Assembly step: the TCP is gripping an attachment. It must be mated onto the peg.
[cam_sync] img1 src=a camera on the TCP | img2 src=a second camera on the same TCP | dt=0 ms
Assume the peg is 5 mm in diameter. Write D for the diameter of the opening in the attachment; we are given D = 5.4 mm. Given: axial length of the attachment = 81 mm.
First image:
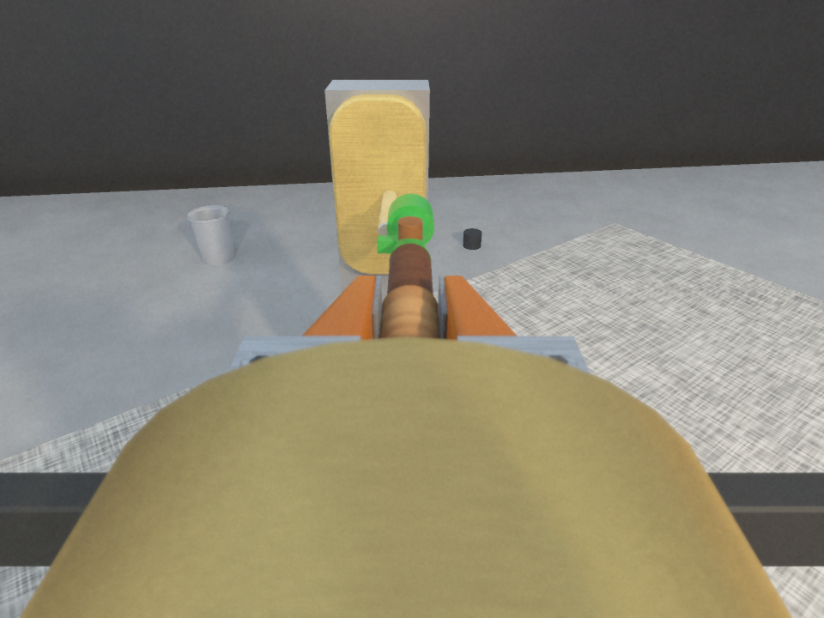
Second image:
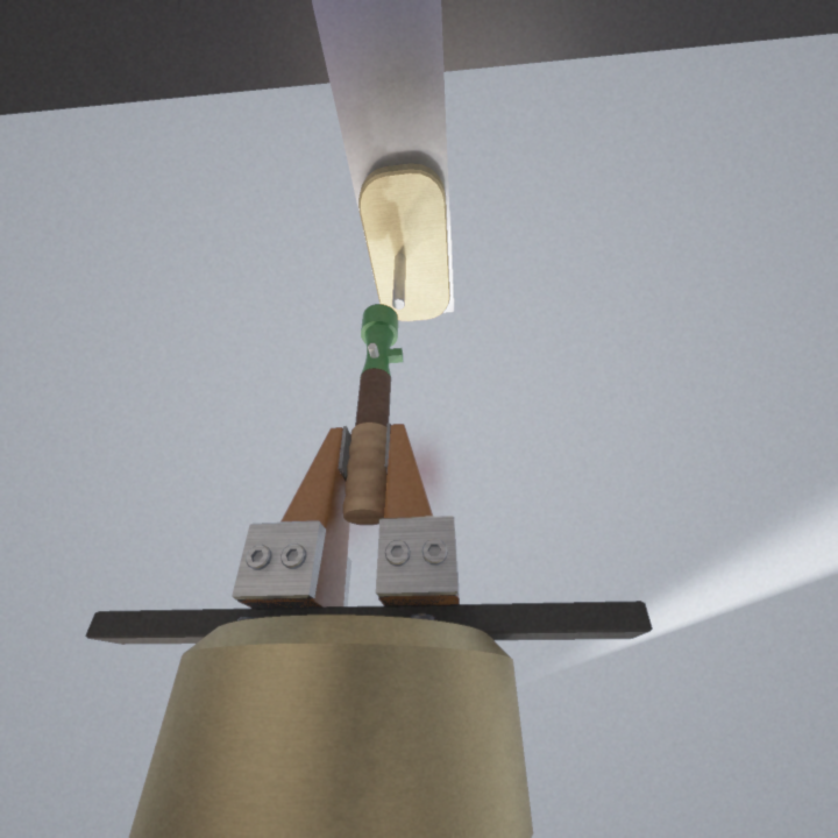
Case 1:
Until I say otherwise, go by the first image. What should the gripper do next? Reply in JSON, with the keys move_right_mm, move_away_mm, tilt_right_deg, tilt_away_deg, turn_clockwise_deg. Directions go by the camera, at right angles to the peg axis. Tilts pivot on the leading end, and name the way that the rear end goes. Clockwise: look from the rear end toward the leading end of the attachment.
{"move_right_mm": -7.2, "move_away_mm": 5.7, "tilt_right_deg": 0, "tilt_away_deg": 0, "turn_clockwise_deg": 0}
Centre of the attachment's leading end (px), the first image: [410, 214]
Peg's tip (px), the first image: [386, 230]
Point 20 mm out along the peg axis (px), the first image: [383, 260]
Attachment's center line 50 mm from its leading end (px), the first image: [410, 301]
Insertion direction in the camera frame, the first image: [0.00, -0.54, 0.84]
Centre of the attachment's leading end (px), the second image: [380, 317]
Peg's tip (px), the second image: [398, 304]
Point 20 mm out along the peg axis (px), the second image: [396, 342]
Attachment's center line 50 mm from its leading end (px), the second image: [372, 424]
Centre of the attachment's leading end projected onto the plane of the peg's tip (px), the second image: [380, 317]
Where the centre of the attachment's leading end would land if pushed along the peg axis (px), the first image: [410, 214]
